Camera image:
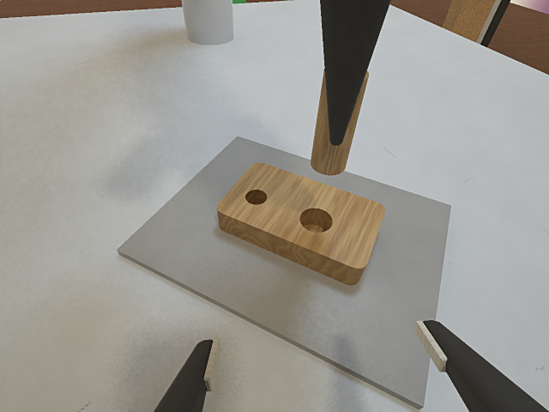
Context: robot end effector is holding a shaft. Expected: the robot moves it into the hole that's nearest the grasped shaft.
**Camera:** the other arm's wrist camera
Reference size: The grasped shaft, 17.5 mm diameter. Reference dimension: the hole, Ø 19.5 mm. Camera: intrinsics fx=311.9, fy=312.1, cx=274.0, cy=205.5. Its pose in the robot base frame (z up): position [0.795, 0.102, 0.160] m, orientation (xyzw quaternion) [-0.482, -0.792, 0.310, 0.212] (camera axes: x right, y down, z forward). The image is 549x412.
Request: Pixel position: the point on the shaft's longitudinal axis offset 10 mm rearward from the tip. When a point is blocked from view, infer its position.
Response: (331, 147)

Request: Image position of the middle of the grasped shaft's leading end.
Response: (327, 163)

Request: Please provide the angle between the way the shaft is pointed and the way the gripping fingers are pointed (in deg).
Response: 4

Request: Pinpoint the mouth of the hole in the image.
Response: (316, 219)

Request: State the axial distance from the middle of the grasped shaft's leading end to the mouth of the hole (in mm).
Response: 42.6

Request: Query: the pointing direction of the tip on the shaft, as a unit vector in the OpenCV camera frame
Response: [-0.04, 0.70, 0.72]

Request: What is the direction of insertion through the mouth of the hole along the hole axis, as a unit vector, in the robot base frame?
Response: [0.00, 0.00, -1.00]

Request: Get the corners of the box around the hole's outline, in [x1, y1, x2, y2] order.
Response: [299, 208, 332, 232]

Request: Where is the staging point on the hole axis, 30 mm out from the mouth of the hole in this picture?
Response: (323, 181)

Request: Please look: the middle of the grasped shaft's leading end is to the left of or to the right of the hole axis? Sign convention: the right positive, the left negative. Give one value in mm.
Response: 0.3

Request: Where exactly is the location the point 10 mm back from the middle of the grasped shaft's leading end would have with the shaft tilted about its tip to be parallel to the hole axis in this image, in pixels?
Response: (331, 147)

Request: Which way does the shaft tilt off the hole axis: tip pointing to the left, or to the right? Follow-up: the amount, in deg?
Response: 0°

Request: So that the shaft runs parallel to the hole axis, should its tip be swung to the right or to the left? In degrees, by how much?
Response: 0°

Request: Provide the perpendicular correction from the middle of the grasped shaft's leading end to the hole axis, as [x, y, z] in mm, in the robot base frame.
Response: [-0.7, -0.5, 0.0]

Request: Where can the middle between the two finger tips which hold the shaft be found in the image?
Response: (334, 126)
